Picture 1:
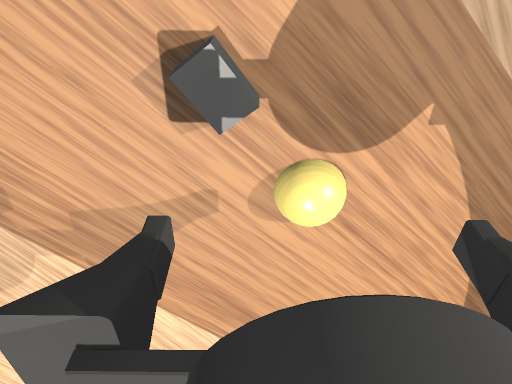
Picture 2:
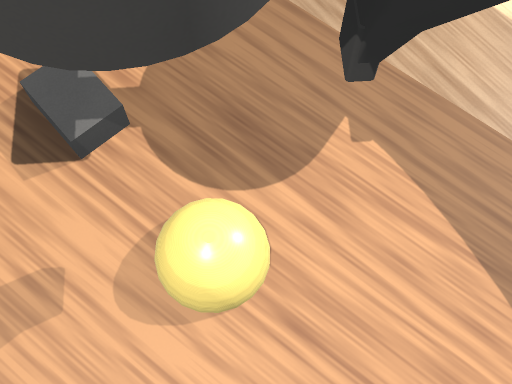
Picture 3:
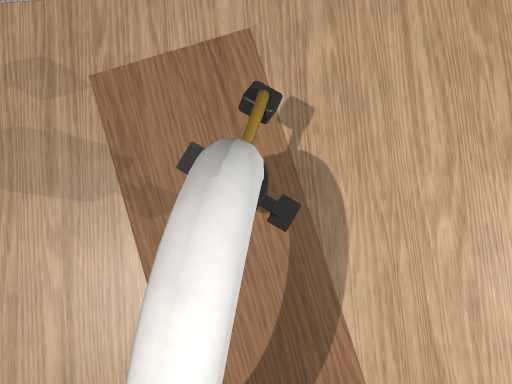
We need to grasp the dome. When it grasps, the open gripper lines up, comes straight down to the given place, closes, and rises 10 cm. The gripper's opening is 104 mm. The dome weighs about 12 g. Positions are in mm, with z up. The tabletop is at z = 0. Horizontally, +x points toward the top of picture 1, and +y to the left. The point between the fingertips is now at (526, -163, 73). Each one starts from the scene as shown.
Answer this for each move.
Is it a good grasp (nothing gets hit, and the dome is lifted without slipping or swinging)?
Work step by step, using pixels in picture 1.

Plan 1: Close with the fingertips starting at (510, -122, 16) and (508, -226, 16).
Open fingertips: (219, 180) and (417, 183)
Their height above the table: 16 mm
Way in: clear.
The fingers overlap it by 3 mm from their tips.
They meet a corner or a slope.
That's too steep for friction to hold.
Answer: No.

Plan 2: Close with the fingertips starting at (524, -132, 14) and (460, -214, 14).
Open fingertips: (237, 156) and (375, 247)
Their height above the table: 14 mm
Way in: clear.
The fingers overlap it by 7 mm from their tips.
They meet a corner or a slope.
That's too steep for friction to hold.
Answer: No.
